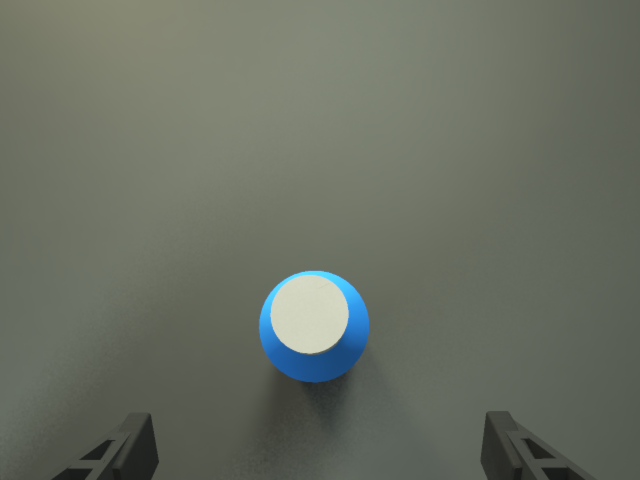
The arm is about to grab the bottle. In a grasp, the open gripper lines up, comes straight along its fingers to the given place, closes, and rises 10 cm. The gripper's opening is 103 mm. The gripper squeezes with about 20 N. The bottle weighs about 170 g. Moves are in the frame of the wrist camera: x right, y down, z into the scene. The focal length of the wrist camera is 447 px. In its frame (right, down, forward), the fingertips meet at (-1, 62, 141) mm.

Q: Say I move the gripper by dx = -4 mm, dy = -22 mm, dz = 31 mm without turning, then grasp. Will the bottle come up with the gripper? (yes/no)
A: yes

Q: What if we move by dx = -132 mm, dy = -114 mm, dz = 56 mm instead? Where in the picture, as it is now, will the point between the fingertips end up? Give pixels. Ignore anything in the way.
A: (17, 122)

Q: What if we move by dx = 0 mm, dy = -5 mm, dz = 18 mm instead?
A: (318, 400)

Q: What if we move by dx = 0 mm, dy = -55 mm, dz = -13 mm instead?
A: (317, 265)

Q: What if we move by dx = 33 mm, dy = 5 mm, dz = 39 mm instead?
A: (400, 406)
